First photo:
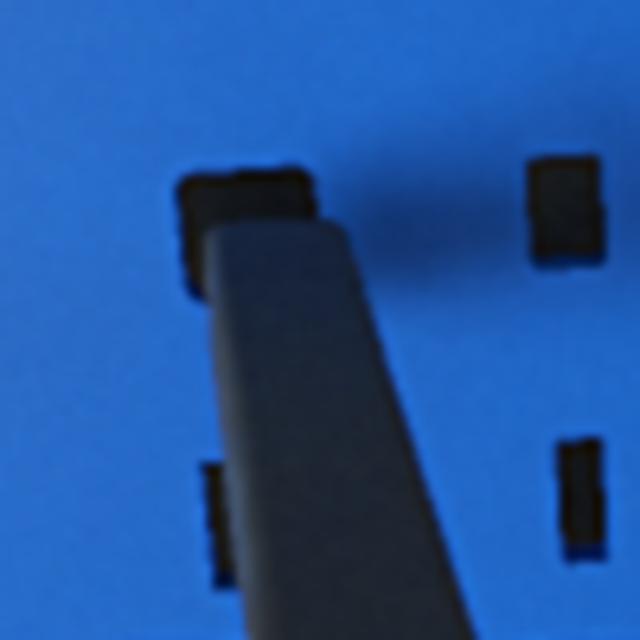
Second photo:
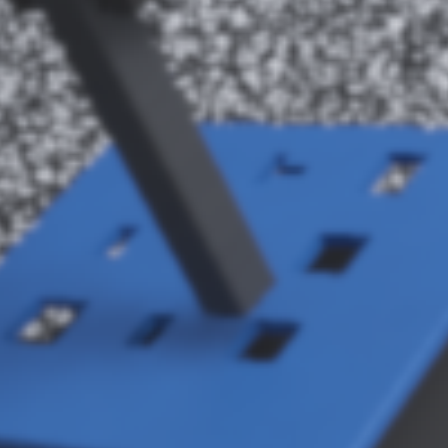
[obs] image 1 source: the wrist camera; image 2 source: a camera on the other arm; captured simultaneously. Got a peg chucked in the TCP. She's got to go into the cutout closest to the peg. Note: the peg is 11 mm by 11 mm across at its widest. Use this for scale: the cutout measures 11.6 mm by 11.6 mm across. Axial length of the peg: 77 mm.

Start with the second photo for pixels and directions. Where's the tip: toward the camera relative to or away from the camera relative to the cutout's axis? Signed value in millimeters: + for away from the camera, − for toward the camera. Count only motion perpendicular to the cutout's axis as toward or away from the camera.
+3
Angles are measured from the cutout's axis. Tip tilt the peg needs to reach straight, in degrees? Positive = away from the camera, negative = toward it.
+5.1°
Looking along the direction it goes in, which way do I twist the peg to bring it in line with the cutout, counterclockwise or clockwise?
Twist it 4.4° counterclockwise.
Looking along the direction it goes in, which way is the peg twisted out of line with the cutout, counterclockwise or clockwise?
It's twisted 4.4° clockwise out of line.
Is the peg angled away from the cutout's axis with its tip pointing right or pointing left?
Right
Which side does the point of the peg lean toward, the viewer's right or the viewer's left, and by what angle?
The viewer's right, 5.0°
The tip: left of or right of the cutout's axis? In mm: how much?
Left, 1 mm
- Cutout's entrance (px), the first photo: [249, 235]
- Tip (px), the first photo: [277, 286]
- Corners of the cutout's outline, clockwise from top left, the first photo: [170, 172], [315, 161], [327, 297], [185, 307]
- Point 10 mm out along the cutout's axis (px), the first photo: [241, 280]
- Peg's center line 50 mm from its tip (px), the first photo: [347, 609]
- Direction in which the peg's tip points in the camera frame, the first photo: [-0.12, -0.26, 0.96]
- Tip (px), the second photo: [241, 298]
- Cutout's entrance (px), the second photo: [263, 340]
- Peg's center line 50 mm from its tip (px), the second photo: [110, 50]
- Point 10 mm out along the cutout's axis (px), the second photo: [244, 295]
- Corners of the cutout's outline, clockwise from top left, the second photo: [252, 317], [305, 322], [274, 364], [220, 358]
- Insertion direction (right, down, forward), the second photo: [0.30, 0.73, 0.61]
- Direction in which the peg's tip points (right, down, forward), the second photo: [0.40, 0.74, 0.54]
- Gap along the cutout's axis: 8 mm
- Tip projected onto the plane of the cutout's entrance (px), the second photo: [255, 334]
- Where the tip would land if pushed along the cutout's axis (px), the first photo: [281, 250]
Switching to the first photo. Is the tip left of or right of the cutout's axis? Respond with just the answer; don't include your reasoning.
Right
